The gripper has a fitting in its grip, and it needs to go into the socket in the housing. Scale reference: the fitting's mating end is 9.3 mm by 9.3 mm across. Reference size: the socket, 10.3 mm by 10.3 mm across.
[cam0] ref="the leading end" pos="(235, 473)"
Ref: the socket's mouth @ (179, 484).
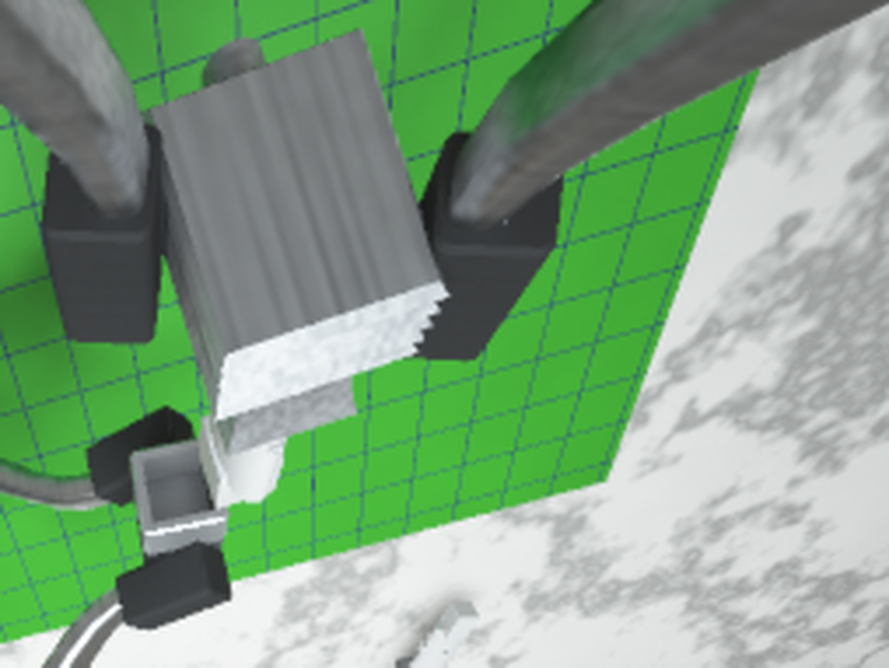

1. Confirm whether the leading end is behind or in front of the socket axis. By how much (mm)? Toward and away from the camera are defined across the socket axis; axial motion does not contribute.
2.0 mm behind
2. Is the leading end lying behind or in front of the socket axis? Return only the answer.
Behind
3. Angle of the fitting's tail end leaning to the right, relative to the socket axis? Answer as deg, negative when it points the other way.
0
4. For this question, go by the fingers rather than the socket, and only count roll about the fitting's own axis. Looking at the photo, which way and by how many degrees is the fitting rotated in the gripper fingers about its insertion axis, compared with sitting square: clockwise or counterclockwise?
counterclockwise, 23°
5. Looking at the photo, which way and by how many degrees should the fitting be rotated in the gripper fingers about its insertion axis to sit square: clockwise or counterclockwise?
clockwise, 23°
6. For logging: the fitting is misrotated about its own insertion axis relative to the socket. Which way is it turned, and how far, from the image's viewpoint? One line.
counterclockwise 7 degrees
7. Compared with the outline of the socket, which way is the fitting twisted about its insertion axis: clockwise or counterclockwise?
It's twisted counterclockwise.
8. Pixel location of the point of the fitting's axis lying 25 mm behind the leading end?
(250, 398)
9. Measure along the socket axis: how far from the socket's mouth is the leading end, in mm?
1.4 mm
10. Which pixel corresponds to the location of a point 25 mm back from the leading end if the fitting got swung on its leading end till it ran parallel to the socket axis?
(250, 398)
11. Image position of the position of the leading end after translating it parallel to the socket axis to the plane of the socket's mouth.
(234, 476)
